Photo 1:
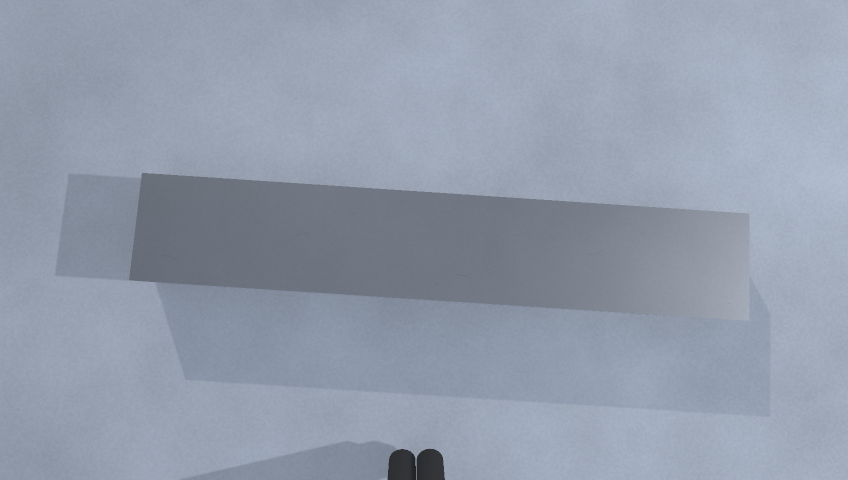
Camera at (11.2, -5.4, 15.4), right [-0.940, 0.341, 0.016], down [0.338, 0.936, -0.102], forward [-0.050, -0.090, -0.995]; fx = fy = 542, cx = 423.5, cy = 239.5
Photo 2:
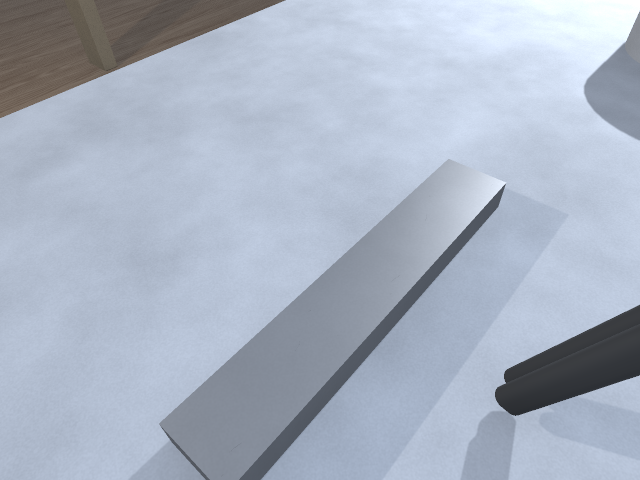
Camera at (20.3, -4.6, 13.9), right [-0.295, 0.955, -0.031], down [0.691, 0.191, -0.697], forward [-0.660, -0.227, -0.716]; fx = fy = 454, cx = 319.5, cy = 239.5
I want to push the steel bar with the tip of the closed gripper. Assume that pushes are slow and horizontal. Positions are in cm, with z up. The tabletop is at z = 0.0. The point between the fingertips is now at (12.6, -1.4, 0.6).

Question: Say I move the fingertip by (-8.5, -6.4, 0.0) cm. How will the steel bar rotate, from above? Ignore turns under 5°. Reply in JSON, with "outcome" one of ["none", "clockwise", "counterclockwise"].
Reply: {"outcome": "counterclockwise"}
